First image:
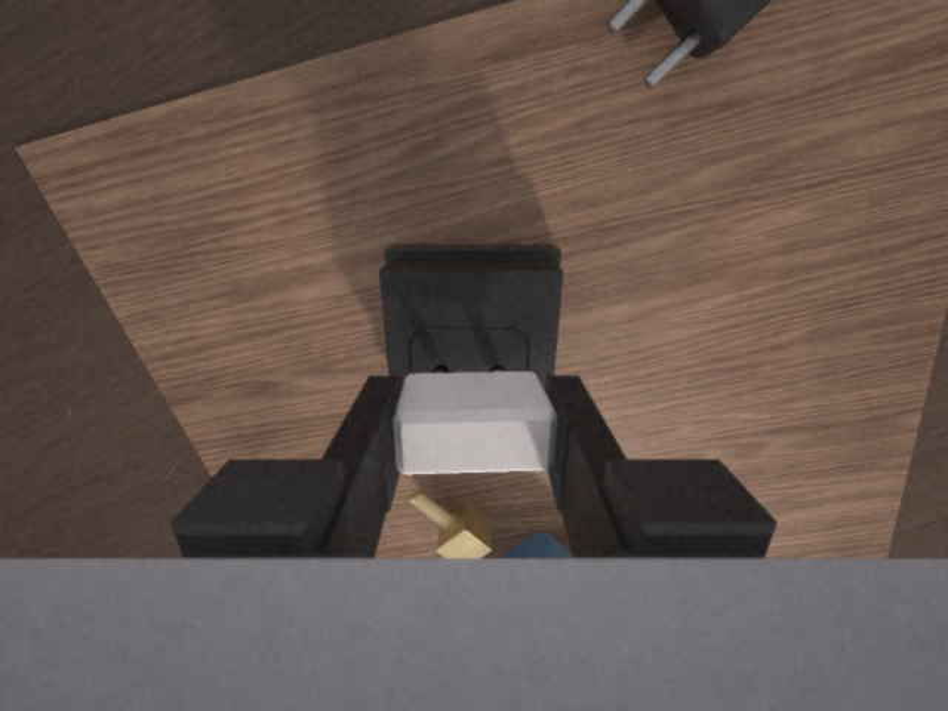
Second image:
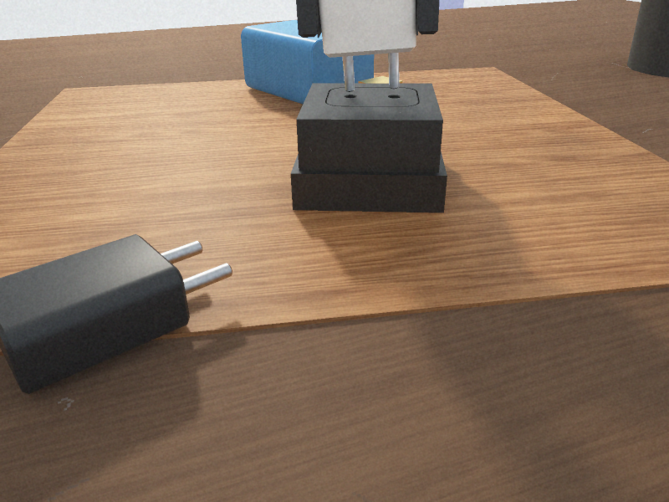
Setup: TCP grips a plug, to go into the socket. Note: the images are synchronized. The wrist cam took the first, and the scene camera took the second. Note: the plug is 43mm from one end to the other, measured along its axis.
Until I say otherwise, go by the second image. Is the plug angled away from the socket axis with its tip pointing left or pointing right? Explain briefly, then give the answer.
Tip at [372, 89]
30 mm back along its center line: [368, 15]
If it were straight, that would be at [373, 14]
The difference has a component of 5.3 px left
At about 2.49 px/mm, that's 5.3 / 2.49 = 2.1 mm
Its rear end leans asin(2.1 / 30) = 4° that way, so its tip points right
Final answer: Right

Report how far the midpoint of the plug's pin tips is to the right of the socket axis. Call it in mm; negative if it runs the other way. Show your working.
Tip at [372, 89], socket at [372, 96]
Gap along the axis ≈ 3.2 mm
Pushed straight in, it lands at [372, 96]
Its miss has a component of 0.4 px left
Scale that way ≈ 2.31 px/mm
Offset = 0.4 / 2.31 = 0.2 mm
Final answer: -0.2

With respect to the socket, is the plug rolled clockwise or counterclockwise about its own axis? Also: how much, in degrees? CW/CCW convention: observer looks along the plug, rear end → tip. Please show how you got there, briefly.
Across its tip, its midline runs from [345, 90] to [399, 87]
Matched to the socket, that would run from [345, 90] to [399, 87]
So it's rolled about 0°
Final answer: 0°

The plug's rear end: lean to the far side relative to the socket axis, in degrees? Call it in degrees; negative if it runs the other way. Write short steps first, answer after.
If it were straight, the plug would be seen about 76° from end-on
It's seen about 72° from end-on
Its rear end leans 76 - 72 = 4° to the near side, so its tip points to the far side
Final answer: -4
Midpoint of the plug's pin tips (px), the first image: [469, 375]
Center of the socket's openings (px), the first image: [469, 372]
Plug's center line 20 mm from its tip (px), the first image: [471, 402]
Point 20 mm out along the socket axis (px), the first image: [466, 401]
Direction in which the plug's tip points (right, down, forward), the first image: [-0.05, -0.33, 0.94]
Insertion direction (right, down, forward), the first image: [0.02, -0.39, 0.92]
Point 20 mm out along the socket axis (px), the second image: [373, 48]
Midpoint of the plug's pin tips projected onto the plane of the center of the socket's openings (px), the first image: [469, 371]

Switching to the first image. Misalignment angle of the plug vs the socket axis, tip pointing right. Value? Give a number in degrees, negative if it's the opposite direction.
-4

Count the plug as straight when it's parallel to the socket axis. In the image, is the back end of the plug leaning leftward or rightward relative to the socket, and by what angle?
Rightward, 4°
